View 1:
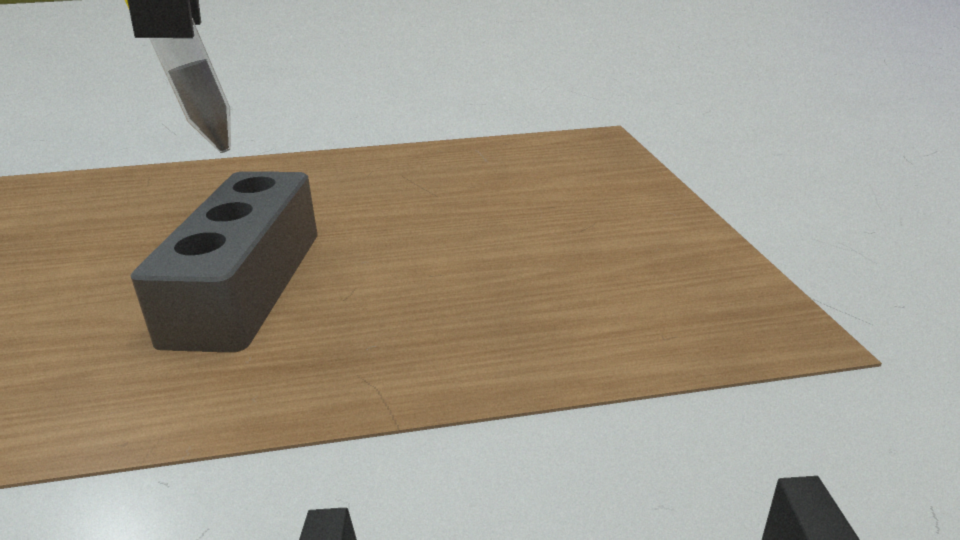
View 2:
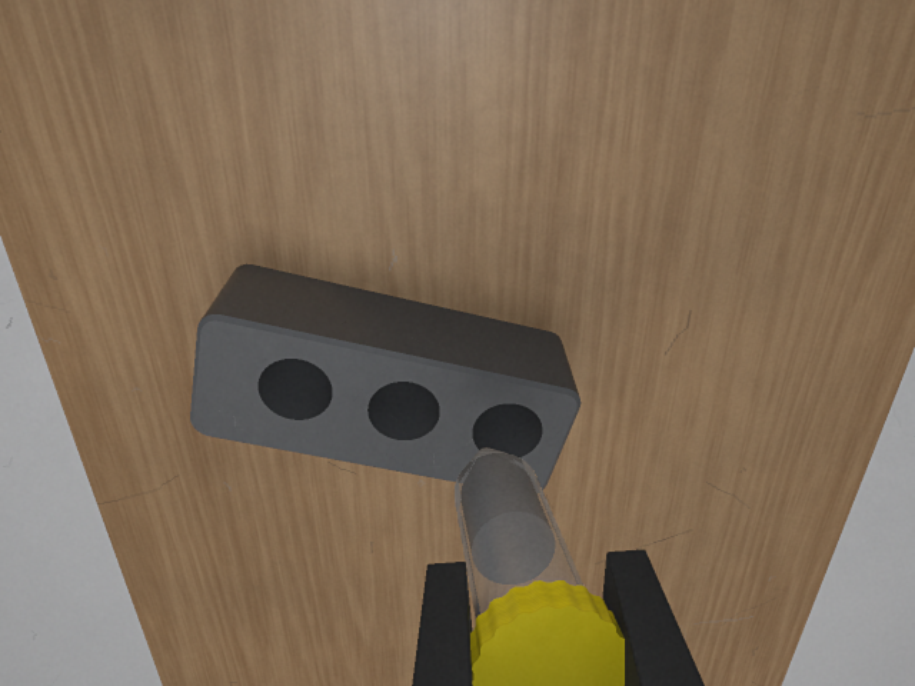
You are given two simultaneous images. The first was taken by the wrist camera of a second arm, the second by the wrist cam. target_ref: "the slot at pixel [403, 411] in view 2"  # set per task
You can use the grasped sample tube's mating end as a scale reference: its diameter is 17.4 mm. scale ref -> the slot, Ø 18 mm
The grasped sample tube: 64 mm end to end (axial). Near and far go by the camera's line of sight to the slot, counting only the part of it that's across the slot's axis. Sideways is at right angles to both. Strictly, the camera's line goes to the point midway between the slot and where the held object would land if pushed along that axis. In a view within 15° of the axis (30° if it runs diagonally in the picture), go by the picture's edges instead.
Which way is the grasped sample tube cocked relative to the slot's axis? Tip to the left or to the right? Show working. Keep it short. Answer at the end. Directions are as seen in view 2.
Tip at [485, 456]
50 mm back along its center line: [530, 605]
If it were straight, that would be at [504, 657]
The difference has a component of 23.5 px to the right
At about 6.36 px/mm, that's 23.5 / 6.36 = 3.7 mm
Its rear end leans asin(3.7 / 50) = 4° that way, so its tip points to the left
So: Left
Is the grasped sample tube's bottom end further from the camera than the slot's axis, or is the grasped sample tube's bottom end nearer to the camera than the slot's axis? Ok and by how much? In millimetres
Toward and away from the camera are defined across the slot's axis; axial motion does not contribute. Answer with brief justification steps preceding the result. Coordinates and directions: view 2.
View 2: tip at [485, 456], slot at [403, 411]
View 1: tip at [225, 150], slot at [229, 211]
Let g be the gap along the axis, d the offset away from view 2's camera, and s the offset to the right in view 2
s ≈ 19.3 mm
In view 2 it looks 8.6 mm out along the axis: 0.58 g + 0.81 d - 0.08 s = 8.6
In view 1 it looks 24.5 mm out along the axis: 0.92 g - 0.09 d + 0.39 s = 24.5
Solving: g = 18.4 mm, d = -0.6 mm
So: Nearer, 0.6 mm
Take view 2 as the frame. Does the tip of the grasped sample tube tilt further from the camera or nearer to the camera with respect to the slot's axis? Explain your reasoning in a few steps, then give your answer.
Tip at [485, 456]
50 mm back along its center line: [530, 605]
If it were straight, that would be at [504, 657]
The difference has a component of 44.7 px nearer to the camera
At about 4.18 px/mm, that's 44.7 / 4.18 = 10.7 mm
Its rear end leans asin(10.7 / 50) = 12° that way, so its tip points further from the camera
So: Further
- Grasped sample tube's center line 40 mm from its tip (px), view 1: [181, 53]
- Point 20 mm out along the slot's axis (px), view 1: [218, 164]
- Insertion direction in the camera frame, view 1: [0.02, 0.86, 0.50]
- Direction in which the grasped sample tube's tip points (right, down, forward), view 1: [0.25, 0.86, 0.46]
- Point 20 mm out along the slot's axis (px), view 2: [399, 464]
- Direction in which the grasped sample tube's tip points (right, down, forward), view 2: [-0.10, -0.30, 0.95]
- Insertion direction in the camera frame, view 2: [-0.02, -0.50, 0.87]
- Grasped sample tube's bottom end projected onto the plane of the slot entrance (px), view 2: [481, 408]
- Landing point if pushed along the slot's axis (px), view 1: [234, 192]
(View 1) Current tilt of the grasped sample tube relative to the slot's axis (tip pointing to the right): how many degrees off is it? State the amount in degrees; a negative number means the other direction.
11
